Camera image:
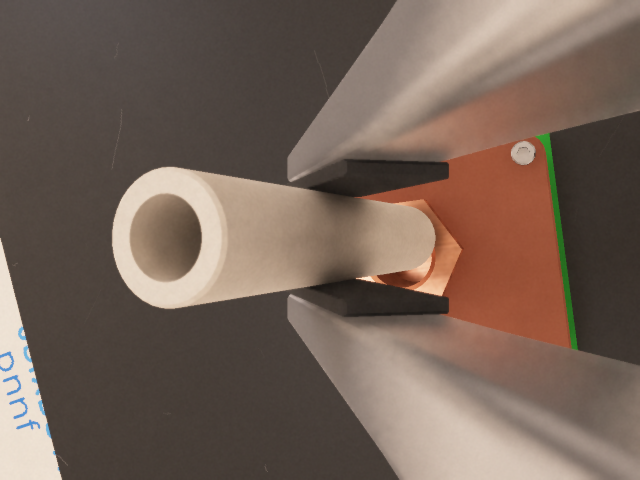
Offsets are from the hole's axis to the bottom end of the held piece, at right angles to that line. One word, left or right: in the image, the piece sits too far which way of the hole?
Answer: right
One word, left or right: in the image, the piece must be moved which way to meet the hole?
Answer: left
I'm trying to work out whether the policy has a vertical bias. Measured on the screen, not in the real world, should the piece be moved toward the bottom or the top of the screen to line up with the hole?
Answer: Bottom
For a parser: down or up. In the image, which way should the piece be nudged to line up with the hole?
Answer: down
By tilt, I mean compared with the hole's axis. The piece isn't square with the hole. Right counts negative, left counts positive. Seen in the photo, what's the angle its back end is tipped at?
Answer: 6°
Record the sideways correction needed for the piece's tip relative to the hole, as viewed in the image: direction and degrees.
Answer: Left, 6°
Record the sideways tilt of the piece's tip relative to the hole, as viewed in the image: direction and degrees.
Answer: Right, 6°
